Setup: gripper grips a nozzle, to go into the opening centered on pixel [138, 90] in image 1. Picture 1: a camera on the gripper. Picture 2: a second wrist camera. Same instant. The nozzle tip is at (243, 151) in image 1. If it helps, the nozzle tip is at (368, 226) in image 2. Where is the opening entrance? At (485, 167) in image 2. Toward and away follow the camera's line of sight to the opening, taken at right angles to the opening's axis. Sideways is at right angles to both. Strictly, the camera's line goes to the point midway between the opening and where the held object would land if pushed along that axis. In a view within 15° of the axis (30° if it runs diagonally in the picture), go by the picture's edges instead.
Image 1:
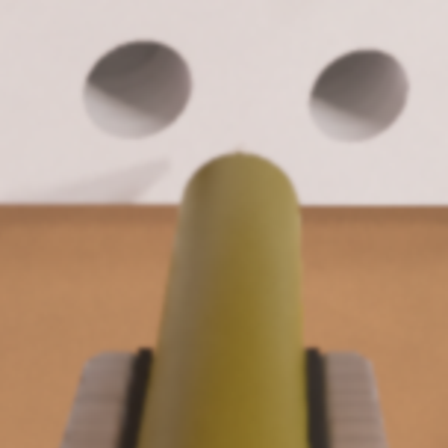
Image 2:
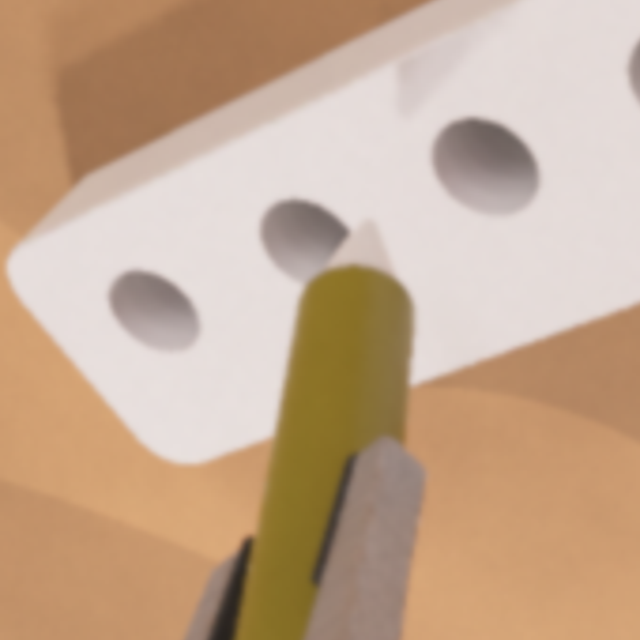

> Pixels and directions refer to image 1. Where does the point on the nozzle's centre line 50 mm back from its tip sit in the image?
(227, 384)
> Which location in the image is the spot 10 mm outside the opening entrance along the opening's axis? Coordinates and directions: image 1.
(155, 136)
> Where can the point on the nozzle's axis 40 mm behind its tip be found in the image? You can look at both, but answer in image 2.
(335, 469)
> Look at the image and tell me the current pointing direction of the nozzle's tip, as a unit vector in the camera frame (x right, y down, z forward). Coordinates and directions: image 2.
[-0.04, -0.56, 0.83]
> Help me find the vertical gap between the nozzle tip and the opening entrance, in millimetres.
9 mm
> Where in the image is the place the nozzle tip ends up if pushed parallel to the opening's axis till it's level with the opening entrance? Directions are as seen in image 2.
(400, 182)
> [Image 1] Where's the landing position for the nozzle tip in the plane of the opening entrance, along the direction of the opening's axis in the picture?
(224, 111)
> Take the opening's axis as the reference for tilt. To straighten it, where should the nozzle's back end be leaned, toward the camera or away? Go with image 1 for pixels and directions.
It should be leaned away from the camera.
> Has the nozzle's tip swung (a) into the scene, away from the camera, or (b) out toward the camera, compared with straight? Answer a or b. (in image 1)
a
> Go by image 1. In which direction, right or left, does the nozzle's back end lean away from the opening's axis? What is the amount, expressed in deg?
Left, 11°
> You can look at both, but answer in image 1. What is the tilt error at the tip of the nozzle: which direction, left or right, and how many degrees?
Right, 11°
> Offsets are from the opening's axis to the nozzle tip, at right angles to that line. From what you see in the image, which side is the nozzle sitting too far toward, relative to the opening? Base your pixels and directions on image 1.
The right
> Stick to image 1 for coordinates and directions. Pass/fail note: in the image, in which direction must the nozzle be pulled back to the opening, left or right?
Left
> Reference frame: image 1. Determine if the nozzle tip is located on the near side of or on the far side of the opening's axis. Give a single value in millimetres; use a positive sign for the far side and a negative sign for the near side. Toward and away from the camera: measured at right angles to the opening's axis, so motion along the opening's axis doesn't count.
7
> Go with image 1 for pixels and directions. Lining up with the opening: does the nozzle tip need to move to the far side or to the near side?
Near side
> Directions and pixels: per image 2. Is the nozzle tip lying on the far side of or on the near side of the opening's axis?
Far side
